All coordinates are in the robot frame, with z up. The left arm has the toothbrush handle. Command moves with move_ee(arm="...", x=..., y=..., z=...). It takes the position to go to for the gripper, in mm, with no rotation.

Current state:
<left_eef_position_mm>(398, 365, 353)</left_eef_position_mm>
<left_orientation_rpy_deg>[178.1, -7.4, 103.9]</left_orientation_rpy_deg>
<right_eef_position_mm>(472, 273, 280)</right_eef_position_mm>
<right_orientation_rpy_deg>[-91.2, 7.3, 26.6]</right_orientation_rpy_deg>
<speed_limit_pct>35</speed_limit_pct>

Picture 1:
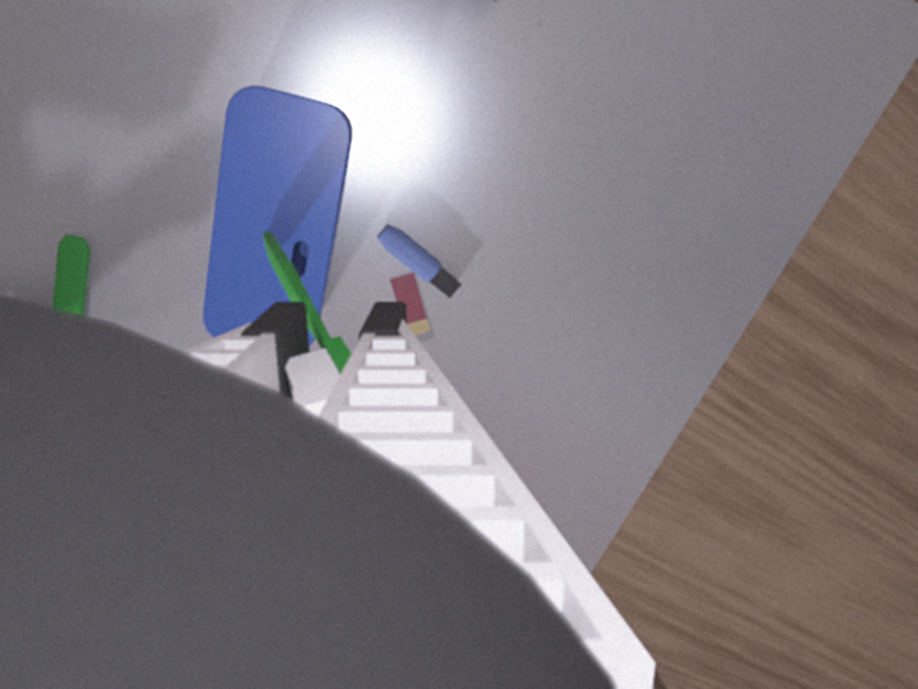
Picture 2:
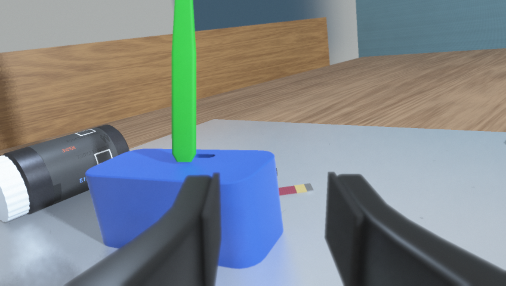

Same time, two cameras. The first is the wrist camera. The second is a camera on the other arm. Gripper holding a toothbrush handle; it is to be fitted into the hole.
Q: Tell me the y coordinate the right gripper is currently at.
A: 273 mm

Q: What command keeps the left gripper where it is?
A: move_ee(arm="left", x=398, y=365, z=353)
